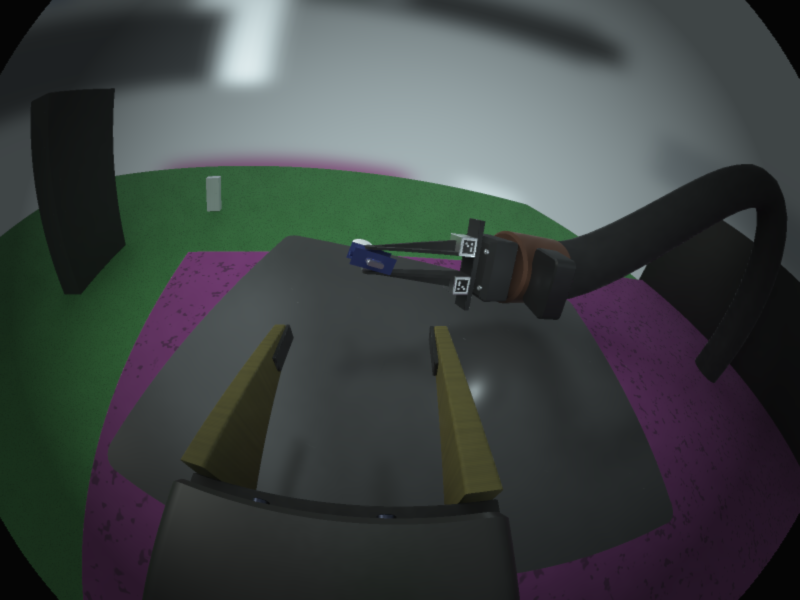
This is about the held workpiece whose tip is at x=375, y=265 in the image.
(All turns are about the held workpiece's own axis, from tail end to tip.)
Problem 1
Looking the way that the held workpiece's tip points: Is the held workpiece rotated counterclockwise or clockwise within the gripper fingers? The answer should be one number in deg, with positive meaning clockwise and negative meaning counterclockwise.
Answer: -14.6
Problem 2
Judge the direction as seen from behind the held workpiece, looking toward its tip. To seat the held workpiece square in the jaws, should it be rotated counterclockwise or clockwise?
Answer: Clockwise
